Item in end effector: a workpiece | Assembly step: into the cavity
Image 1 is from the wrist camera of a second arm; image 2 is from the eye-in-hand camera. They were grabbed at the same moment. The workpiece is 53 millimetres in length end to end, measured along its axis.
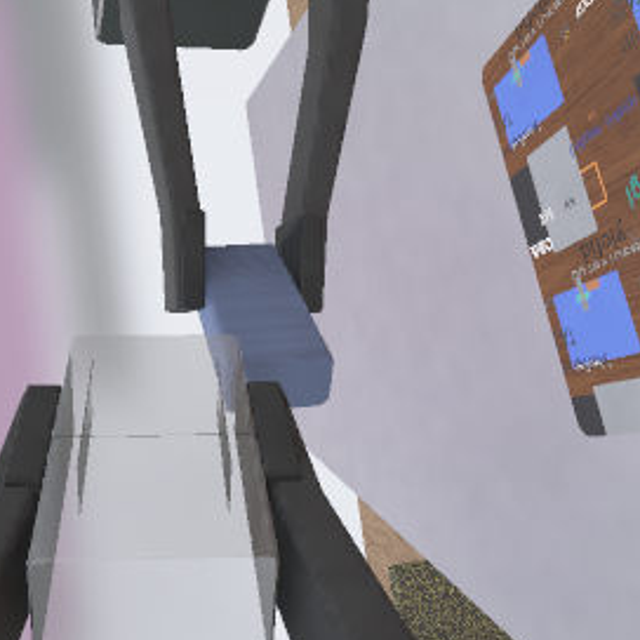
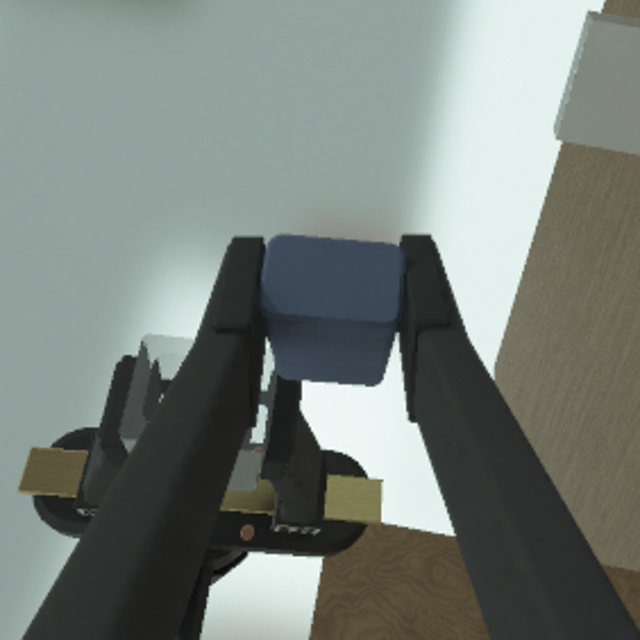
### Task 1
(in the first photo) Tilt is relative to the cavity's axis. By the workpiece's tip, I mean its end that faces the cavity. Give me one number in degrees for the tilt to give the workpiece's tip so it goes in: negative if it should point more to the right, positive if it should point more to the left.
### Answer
+6°

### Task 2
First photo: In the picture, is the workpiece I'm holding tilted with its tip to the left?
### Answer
No

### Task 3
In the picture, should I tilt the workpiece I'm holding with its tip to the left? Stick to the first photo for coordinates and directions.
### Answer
Yes

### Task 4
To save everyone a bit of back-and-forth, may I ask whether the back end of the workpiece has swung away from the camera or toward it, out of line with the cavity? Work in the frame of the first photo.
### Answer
Toward

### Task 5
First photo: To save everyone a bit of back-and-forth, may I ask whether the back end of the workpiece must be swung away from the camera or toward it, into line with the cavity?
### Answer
Away

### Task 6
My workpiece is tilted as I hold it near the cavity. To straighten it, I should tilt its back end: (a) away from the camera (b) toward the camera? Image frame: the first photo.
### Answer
a

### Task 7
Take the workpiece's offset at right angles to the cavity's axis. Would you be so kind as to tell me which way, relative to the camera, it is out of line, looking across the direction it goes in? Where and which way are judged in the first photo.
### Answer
Away from the camera

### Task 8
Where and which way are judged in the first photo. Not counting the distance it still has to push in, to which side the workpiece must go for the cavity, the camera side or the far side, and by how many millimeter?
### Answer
To the camera side, 12.8 mm.

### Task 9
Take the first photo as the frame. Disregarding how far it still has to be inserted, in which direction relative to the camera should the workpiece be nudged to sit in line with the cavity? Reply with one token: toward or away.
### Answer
toward

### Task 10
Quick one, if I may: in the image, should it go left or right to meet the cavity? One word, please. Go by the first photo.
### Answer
left

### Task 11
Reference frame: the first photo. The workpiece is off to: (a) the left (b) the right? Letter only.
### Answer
b
